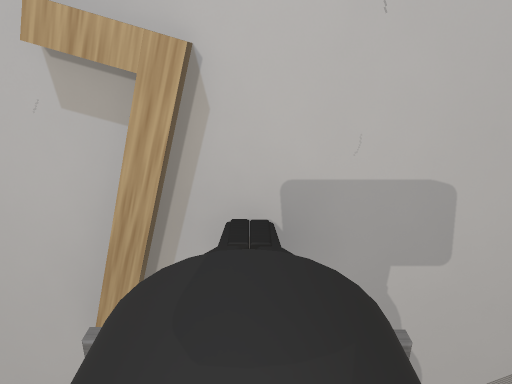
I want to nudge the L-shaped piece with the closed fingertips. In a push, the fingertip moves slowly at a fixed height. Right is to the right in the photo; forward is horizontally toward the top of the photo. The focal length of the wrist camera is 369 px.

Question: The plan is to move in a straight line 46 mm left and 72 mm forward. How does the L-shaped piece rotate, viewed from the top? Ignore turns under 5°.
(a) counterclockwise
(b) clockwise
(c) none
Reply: a

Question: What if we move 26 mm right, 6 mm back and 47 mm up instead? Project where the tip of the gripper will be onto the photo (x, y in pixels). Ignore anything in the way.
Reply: (322, 325)
